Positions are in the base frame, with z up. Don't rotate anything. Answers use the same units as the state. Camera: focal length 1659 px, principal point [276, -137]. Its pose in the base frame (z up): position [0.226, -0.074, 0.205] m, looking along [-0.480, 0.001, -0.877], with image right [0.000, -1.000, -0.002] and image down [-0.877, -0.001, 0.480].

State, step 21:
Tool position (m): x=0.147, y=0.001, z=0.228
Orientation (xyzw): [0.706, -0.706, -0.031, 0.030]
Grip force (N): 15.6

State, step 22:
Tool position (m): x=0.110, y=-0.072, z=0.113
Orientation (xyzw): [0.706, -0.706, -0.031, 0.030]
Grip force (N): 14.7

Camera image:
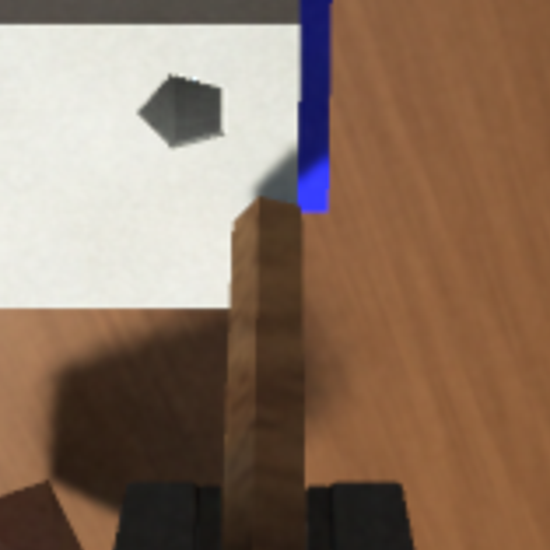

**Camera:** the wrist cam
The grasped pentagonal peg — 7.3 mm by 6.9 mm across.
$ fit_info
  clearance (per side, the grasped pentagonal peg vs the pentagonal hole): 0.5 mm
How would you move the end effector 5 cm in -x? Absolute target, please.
x=0.060, y=-0.072, z=0.113

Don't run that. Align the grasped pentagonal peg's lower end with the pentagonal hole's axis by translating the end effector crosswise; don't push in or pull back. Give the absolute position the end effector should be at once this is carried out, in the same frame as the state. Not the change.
x=0.122, y=-0.064, z=0.113
